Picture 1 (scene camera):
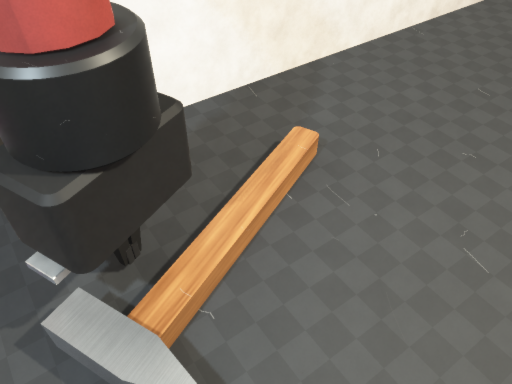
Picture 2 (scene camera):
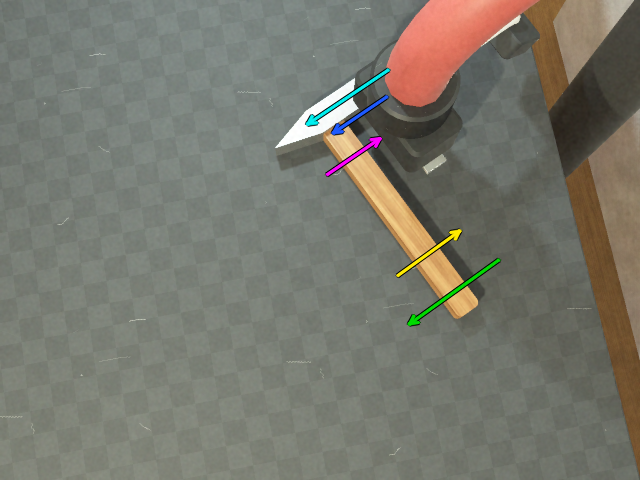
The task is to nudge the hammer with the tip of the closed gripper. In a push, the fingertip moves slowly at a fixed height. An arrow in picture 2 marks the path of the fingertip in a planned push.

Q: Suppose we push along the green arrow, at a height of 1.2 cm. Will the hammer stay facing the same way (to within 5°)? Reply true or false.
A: false
